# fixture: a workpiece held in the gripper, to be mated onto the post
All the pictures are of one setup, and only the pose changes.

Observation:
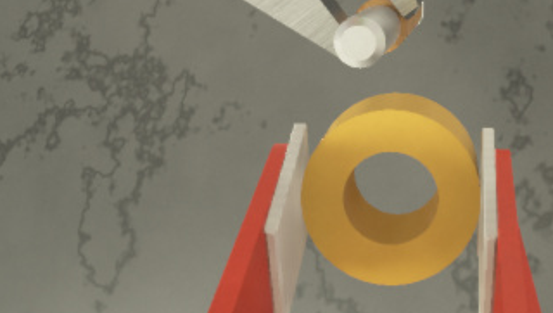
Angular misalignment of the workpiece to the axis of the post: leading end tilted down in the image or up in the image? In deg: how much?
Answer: 0.2 degrees down
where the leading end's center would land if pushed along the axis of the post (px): [405, 153]
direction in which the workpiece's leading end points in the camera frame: [-0.01, -0.11, 0.99]

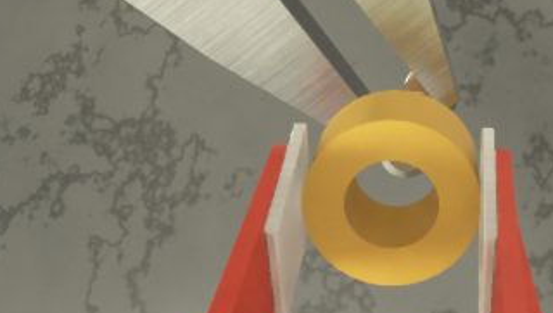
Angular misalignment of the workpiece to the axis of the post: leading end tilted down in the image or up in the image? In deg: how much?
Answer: 8.9 degrees up
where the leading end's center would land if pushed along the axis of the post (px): [398, 161]
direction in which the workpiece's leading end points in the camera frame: [-0.03, -0.25, 0.97]

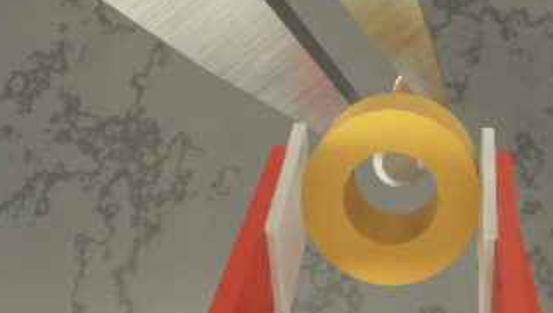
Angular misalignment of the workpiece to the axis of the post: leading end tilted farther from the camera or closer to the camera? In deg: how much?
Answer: 0.0 degrees
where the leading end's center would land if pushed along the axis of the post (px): [399, 163]
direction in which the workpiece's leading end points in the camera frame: [-0.01, -0.11, 0.99]

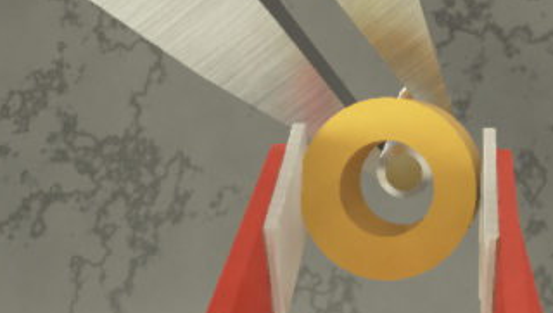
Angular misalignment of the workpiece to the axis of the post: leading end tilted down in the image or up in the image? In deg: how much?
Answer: 9.5 degrees down
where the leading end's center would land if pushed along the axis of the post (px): [403, 176]
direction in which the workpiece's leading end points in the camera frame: [0.10, 0.09, 0.99]

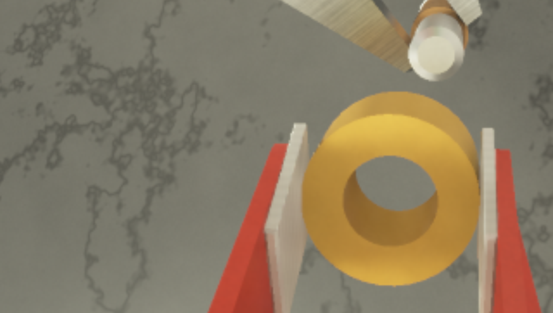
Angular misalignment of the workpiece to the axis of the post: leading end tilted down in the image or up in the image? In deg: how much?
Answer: 3.5 degrees up
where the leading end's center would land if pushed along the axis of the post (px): [399, 164]
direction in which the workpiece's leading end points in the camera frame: [0.01, -0.17, 0.99]

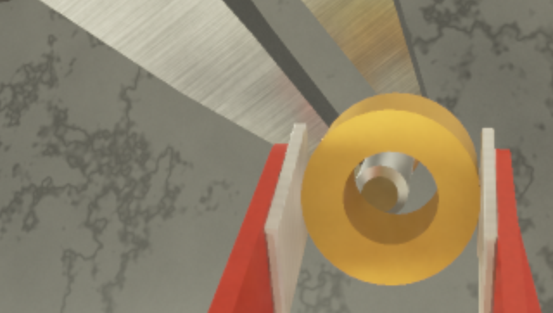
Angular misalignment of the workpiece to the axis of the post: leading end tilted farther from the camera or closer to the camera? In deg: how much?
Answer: 0.0 degrees
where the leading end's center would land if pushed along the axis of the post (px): [398, 168]
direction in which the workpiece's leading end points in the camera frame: [-0.01, -0.11, 0.99]

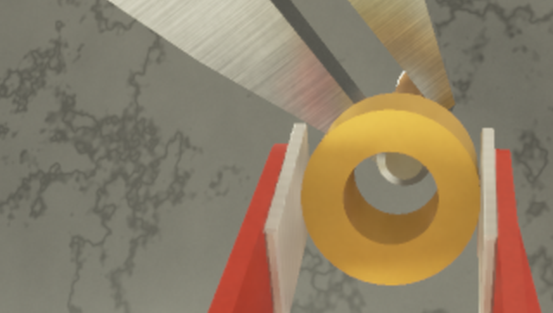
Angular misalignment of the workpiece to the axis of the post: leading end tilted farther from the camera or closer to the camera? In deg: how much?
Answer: 0.1 degrees closer
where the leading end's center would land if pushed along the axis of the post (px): [397, 172]
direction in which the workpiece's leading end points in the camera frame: [-0.01, -0.11, 0.99]

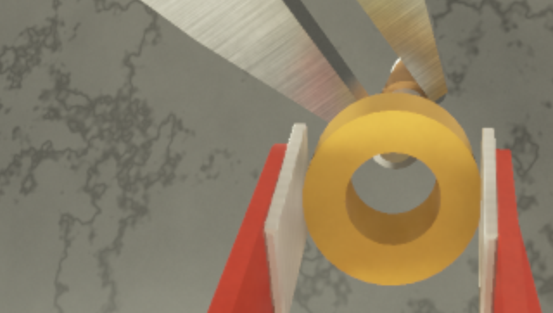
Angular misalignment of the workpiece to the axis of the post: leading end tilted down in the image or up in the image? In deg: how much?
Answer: 0.7 degrees up
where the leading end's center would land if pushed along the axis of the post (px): [394, 169]
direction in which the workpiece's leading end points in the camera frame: [-0.07, -0.12, 0.99]
